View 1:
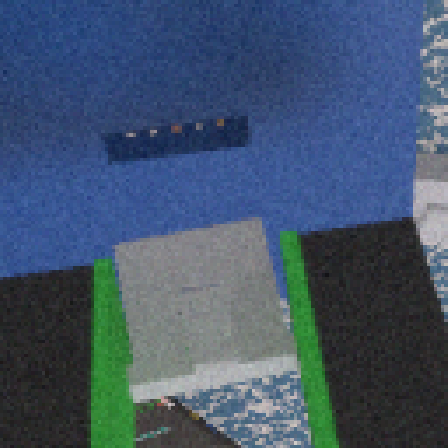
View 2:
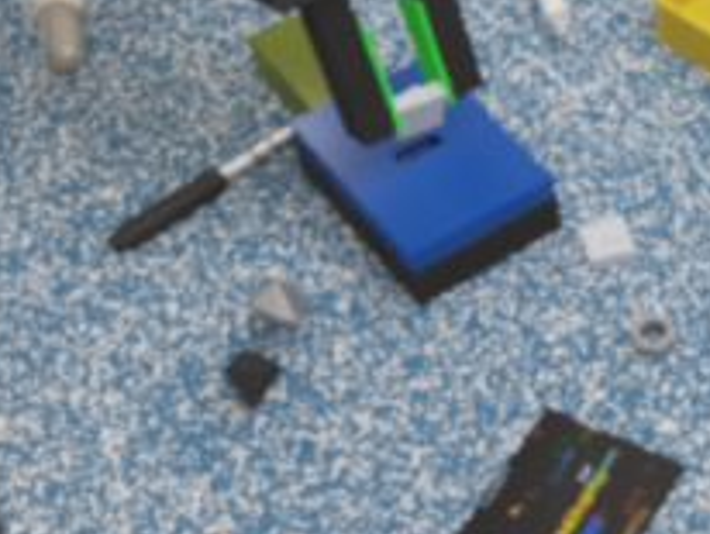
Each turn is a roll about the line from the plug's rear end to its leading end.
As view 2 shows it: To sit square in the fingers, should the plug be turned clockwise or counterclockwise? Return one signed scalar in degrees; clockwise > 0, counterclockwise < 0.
-5.2
